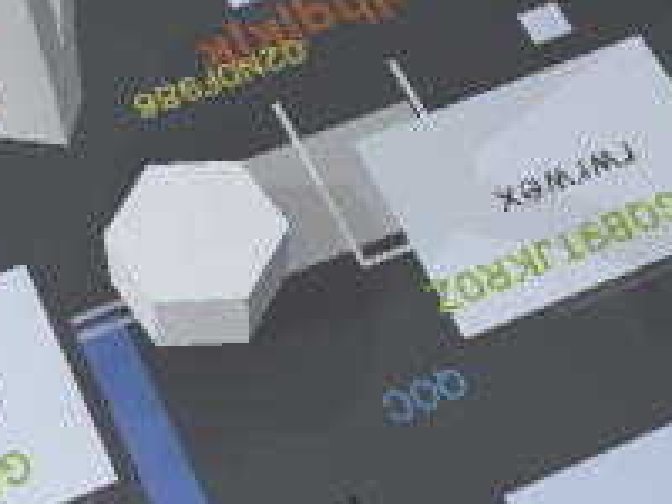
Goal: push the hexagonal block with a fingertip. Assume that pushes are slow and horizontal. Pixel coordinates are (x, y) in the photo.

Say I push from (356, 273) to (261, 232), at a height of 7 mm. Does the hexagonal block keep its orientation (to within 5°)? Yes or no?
No
